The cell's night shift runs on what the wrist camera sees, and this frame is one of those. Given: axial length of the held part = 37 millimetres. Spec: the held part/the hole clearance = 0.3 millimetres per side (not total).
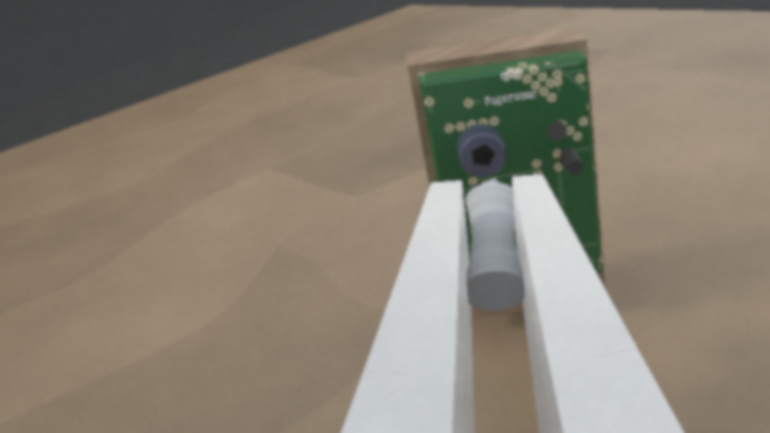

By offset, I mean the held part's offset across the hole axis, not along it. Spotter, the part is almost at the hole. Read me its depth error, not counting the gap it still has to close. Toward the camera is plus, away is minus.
-2.4 mm
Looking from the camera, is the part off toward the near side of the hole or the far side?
Far side
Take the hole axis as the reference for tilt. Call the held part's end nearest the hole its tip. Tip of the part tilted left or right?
Right
